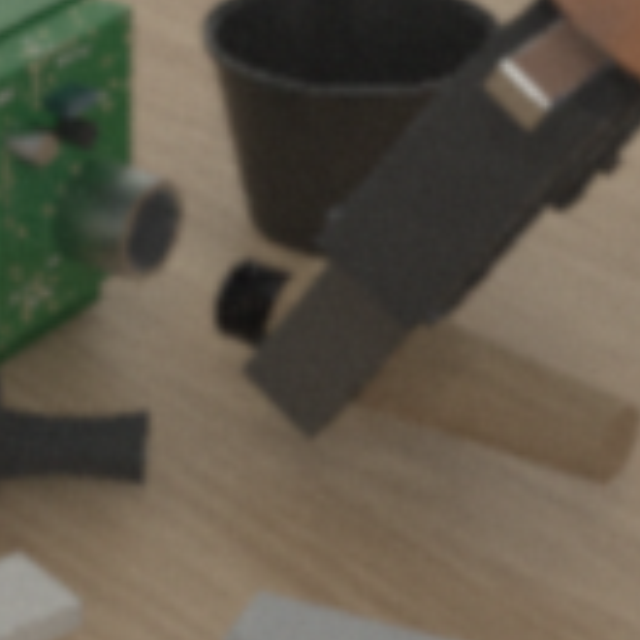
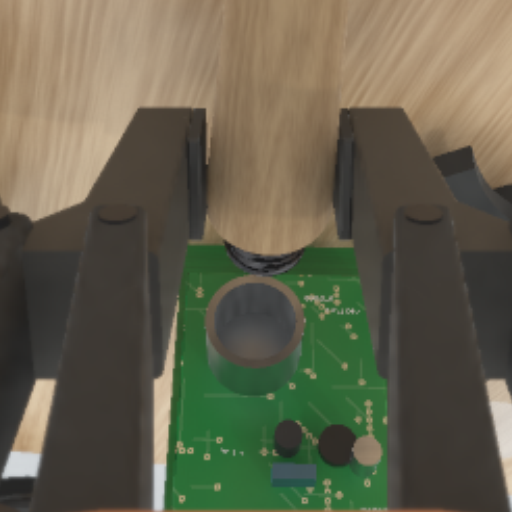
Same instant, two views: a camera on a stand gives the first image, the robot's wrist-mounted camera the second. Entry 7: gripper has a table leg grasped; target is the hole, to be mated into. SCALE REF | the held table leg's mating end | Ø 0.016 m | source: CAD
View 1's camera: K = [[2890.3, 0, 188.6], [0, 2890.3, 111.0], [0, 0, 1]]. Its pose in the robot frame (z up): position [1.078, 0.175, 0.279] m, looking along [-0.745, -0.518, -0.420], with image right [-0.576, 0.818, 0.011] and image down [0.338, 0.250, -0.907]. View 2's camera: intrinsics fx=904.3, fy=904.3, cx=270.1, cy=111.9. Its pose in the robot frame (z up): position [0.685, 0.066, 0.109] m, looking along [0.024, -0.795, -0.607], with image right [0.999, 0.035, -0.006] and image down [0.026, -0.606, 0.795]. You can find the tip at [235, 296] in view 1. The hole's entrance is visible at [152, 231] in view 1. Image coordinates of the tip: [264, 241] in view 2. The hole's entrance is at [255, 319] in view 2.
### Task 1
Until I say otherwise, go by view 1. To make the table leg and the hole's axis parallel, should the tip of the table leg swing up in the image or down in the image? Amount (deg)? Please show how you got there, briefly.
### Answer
Tip at [235, 296]
50 mm back along its center line: [468, 386]
If it were straight, that would be at [471, 377]
The difference has a component of 10.0 px down in the image
At about 5.72 px/mm, that's 10.0 / 5.72 = 1.7 mm
Its back end leans asin(1.7 / 50) = 2° that way, so its tip points up in the image
Answer: 2° down

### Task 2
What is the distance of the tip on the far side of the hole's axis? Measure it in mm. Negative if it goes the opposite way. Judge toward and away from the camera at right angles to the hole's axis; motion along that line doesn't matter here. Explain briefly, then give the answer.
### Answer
View 1: tip at [235, 296], hole at [152, 231]
View 2: tip at [264, 241], hole at [255, 319]
Let g be the gap along the axis, d the offset away from view 1's camera, and s the offset downward in view 1
s ≈ 6.6 mm
In view 1 it looks 18.3 mm out along the axis: 0.86 g + 0.52 d = 18.3
In view 2 it looks 1.1 mm across the axis (right is positive): -0.86 d + 0.52 s = 1.1
Solving: g = 19.6 mm, d = 2.7 mm
Answer: 2.7

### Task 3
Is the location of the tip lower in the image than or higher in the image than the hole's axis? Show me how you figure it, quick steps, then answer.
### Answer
Tip at [235, 296], hole at [152, 231]
Gap along the axis ≈ 19.8 mm
Pushed straight in, it lands at [148, 266]
Its miss has a component of 35.0 px down in the image
Scale that way ≈ 5.34 px/mm
Offset = 35.0 / 5.34 = 6.6 mm
Answer: lower
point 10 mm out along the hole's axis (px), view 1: [196, 245]
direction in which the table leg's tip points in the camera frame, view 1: [-0.81, -0.28, 0.52]
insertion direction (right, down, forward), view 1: [-0.82, -0.25, 0.52]
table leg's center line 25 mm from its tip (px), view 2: [271, 164]
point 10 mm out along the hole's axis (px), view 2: [256, 298]
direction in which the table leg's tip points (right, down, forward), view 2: [-0.05, 0.63, 0.78]
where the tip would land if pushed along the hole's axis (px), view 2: [261, 288]

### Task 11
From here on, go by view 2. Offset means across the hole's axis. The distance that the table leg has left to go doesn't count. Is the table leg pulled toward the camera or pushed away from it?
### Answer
pushed

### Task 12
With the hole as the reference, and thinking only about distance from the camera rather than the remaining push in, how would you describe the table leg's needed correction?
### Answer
Closer to the camera

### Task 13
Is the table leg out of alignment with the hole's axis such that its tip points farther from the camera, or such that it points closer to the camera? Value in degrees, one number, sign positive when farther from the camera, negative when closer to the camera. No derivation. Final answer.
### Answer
-2

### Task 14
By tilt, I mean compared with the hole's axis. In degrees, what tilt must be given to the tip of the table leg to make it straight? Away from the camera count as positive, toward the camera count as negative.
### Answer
+2°
